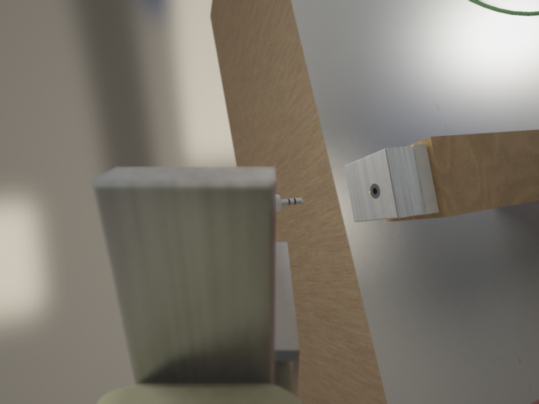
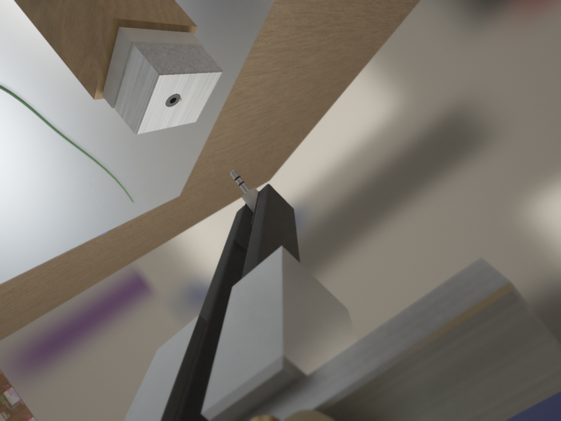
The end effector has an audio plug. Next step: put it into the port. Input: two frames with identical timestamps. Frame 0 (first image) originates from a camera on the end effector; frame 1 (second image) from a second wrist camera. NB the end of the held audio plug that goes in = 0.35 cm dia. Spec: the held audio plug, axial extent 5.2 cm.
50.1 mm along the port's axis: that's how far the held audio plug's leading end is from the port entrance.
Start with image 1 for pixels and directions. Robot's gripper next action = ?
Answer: Swing the audio plug's rear end 2.0° down in the image, pivoting on its leading end. Then guide it straight in.
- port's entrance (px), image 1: [375, 191]
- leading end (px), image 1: [301, 200]
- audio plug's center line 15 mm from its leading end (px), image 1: [276, 203]
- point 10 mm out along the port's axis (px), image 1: [361, 192]
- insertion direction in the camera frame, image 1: [0.94, -0.12, 0.32]
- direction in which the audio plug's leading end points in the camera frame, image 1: [0.94, -0.08, 0.34]
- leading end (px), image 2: [232, 171]
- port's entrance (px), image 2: [173, 100]
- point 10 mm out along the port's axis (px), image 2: [184, 114]
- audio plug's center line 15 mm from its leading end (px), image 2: [249, 194]
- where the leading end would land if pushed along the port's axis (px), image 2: [172, 100]
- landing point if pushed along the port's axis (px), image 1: [375, 191]
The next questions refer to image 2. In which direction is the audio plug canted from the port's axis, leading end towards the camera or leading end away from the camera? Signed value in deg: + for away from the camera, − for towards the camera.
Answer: -0.5
